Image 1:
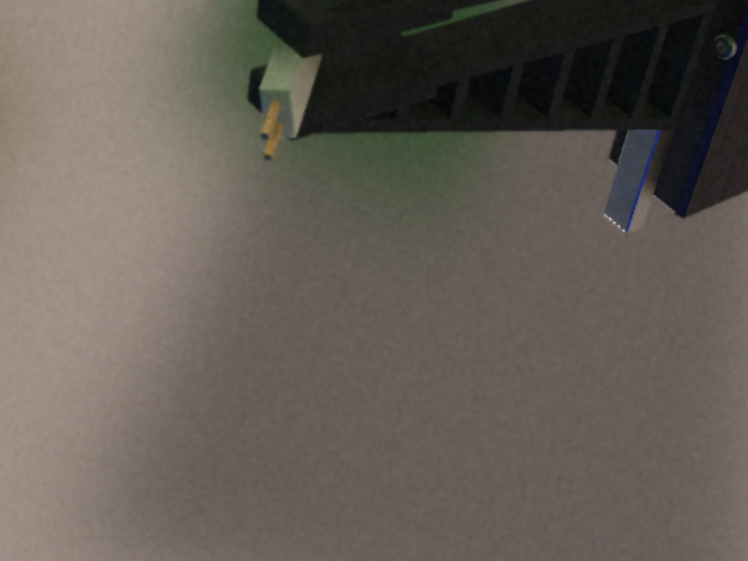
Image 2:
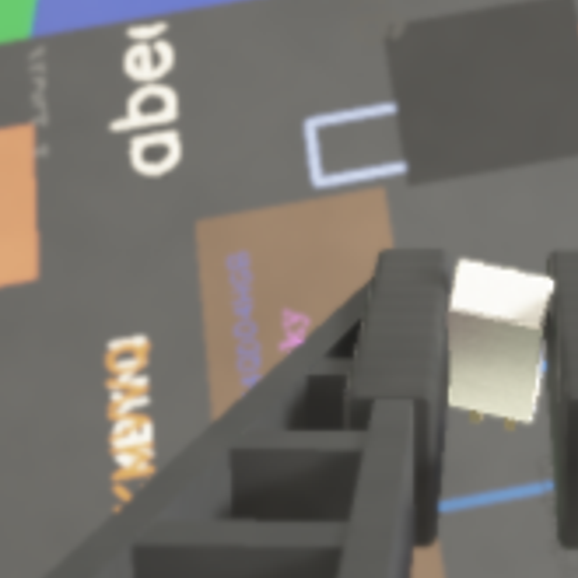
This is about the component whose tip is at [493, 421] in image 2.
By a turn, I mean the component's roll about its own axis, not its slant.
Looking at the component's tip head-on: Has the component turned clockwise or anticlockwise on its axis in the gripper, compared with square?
Anticlockwise
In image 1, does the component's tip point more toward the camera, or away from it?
Toward
